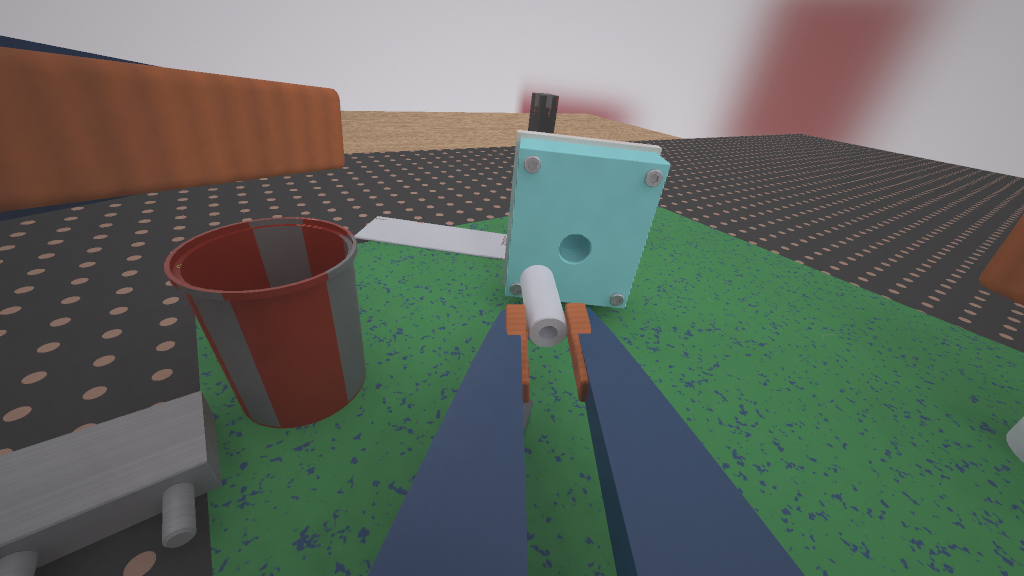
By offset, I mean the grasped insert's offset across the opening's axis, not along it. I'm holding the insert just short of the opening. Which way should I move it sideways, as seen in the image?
Right.
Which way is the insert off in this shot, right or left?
It's off to the left.
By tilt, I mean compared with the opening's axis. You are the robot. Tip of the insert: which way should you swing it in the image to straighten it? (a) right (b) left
a
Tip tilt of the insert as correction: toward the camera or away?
As correction, the tip should be tilted 4° away from the camera.
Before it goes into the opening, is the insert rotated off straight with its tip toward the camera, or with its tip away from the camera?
It's rotated with its tip toward the camera.
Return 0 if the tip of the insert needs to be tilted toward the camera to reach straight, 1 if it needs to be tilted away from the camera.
1
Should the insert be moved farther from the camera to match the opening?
Yes
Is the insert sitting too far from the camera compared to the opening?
No
